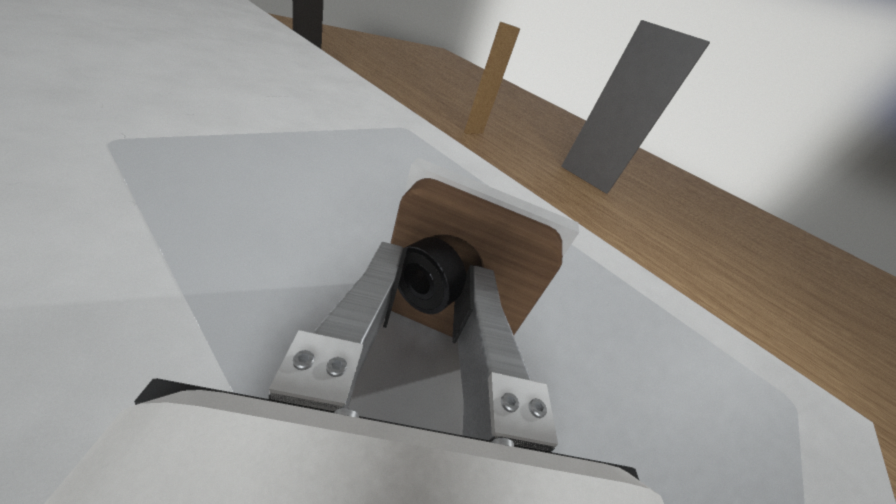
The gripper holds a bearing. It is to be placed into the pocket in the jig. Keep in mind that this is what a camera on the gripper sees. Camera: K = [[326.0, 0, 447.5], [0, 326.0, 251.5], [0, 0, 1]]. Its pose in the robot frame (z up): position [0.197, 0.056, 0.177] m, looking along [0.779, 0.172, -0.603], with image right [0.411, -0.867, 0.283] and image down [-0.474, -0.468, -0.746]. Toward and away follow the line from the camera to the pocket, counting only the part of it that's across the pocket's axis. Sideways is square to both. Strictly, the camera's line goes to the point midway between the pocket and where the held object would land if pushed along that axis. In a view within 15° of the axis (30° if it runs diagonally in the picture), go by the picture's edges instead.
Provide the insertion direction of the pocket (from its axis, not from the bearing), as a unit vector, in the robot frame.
[0.99, 0.16, 0.00]
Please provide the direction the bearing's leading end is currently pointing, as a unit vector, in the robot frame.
[0.98, -0.22, -0.02]
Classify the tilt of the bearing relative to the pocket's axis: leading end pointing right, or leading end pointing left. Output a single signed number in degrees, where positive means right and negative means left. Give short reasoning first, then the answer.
Leading end at x=437, y=269
10 mm back along its center line: x=422, y=279
If it were straight, that would be at x=430, y=284
The difference has a component of 9.2 px left
At about 2.45 px/mm, that's 9.2 / 2.45 = 3.8 mm
Its rear end leans asin(3.8 / 10) = 22° that way, so its leading end points right
Answer: +22
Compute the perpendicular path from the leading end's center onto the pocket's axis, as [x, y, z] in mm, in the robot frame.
[0.6, -3.5, -0.2]
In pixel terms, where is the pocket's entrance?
x=448, y=265
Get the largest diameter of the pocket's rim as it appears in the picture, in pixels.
67 px
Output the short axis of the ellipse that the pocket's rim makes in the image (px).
52 px
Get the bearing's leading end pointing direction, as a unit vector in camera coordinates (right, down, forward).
[0.59, -0.35, 0.73]
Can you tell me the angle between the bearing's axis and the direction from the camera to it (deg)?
46°
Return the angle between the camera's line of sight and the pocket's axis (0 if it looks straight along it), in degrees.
39°
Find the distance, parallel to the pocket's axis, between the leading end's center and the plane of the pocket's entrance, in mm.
5.8 mm
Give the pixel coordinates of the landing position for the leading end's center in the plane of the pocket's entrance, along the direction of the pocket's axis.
x=441, y=262
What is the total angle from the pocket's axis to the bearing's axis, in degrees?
22°
